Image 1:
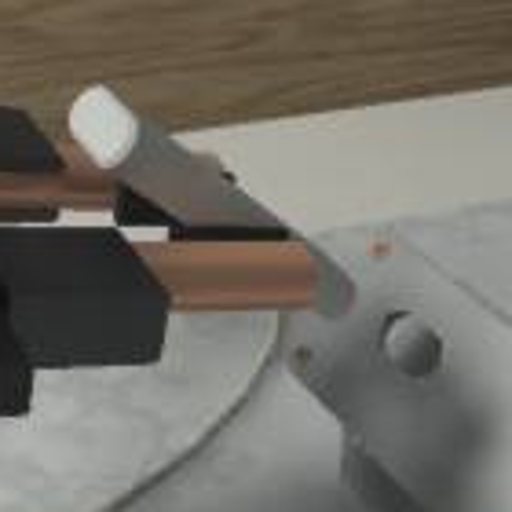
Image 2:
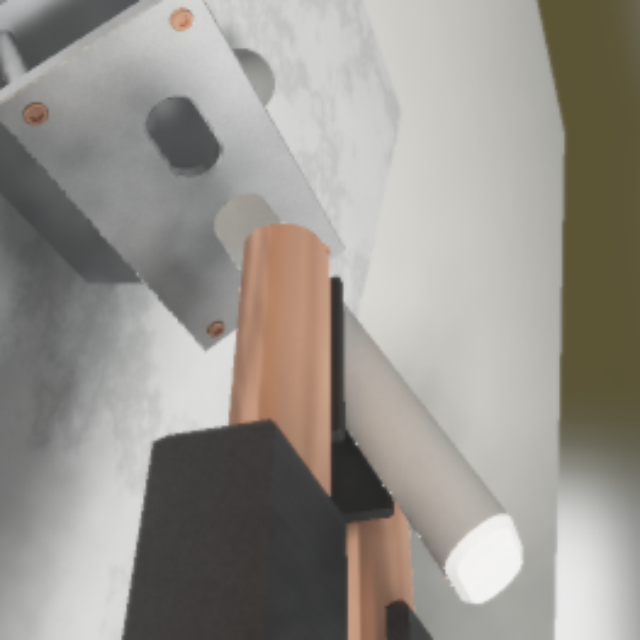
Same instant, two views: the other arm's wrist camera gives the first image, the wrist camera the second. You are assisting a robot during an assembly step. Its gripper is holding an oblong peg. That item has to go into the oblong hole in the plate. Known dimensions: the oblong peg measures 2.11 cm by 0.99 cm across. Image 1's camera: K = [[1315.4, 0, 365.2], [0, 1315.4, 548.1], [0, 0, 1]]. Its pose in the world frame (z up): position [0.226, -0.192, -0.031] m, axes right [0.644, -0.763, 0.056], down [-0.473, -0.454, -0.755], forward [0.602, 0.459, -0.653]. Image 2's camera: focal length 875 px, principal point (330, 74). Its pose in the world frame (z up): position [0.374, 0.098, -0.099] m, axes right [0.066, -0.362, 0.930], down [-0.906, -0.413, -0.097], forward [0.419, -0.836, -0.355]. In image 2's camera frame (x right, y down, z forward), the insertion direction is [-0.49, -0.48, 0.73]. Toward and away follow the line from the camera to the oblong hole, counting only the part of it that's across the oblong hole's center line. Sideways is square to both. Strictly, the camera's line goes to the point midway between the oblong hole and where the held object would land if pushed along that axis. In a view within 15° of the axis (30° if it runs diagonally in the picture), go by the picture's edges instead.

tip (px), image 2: (249, 232)
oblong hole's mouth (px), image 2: (185, 140)
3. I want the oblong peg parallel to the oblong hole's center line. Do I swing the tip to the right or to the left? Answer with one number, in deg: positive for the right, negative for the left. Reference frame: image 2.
1
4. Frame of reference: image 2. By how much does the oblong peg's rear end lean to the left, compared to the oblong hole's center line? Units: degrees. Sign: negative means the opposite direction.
-1
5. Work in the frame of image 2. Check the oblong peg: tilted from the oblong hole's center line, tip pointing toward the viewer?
yes
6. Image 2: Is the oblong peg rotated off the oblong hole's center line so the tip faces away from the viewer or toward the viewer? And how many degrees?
2° toward
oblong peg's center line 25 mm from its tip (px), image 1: (249, 231)
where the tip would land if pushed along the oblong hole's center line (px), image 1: (408, 342)
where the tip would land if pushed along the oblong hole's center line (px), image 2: (186, 140)
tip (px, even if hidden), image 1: (326, 286)
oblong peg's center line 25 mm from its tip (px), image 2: (322, 333)
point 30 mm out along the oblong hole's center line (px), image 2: (249, 232)
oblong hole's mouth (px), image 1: (408, 342)
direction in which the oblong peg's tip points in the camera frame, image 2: [-0.51, -0.49, 0.70]
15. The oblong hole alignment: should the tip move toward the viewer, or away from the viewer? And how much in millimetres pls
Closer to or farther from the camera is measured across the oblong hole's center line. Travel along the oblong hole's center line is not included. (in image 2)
0.1 mm toward
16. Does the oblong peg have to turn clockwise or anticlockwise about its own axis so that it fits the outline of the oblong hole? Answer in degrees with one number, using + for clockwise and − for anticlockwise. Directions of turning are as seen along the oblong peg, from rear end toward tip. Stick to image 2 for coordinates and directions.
-2
